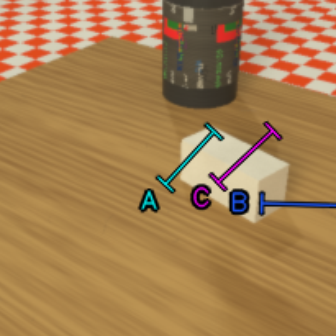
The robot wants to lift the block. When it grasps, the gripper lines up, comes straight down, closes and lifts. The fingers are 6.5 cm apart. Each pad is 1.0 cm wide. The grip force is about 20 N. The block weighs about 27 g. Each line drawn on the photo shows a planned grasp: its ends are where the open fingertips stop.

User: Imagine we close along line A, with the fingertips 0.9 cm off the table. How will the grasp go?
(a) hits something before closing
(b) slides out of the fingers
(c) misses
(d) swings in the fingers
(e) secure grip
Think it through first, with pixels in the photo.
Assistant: Open fingertips: [165, 184] and [213, 131]
Way in: clear.
The fingers overlap it by 1.6 cm from their tips.
They meet a corner or a slope.
That's too steep for friction to hold.
Answer: b
